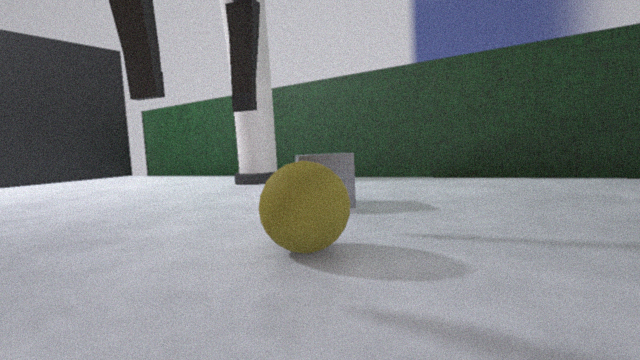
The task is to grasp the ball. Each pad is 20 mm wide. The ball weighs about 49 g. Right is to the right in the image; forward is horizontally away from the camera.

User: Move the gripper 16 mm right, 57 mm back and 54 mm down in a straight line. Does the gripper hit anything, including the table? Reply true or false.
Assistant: false
